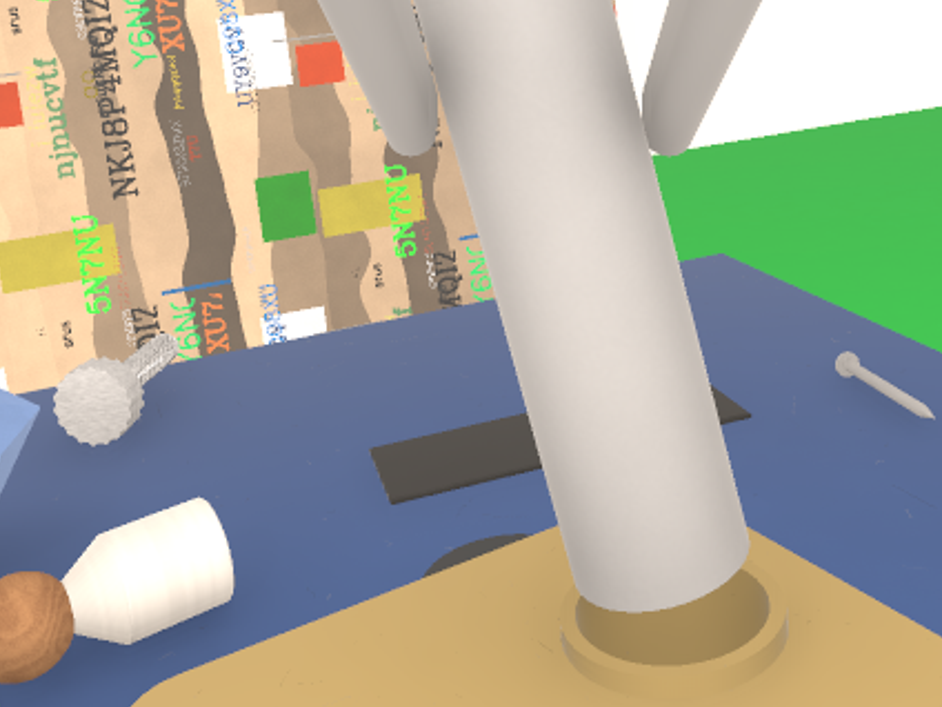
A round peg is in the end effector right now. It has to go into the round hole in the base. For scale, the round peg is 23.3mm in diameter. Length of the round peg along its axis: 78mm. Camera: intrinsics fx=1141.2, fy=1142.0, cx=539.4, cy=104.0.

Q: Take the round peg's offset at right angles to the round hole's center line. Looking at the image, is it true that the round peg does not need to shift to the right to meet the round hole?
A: No

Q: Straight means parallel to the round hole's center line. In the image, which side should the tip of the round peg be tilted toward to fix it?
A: Left

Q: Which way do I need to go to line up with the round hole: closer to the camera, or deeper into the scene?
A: Closer to the camera.
